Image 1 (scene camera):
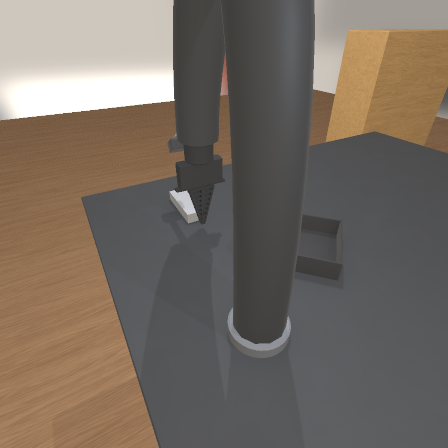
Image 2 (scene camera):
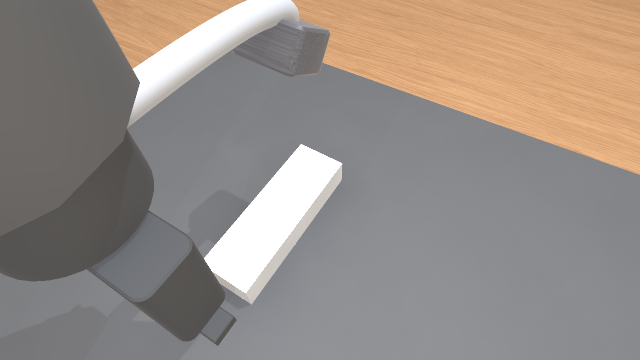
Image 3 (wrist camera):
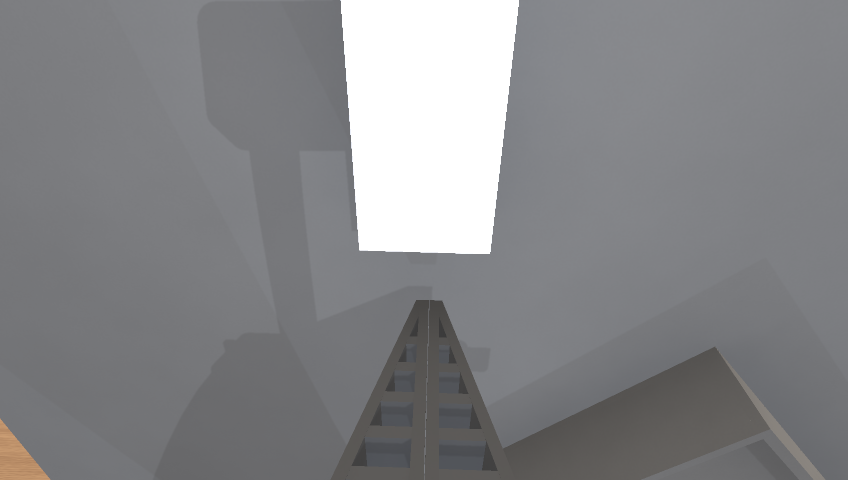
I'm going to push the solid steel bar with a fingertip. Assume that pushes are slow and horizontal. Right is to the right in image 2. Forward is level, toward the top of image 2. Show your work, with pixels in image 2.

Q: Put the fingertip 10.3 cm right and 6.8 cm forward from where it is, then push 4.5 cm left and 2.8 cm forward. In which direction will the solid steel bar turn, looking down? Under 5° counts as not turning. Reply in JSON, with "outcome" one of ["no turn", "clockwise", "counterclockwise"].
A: Center of mass: (278, 217)
Path: (351, 229) to (292, 198)
Looking along the push, its line passes 1.9 cm right of the center of mass.
Pushing on the right turns it counterclockwise.
Answer: {"outcome": "counterclockwise"}
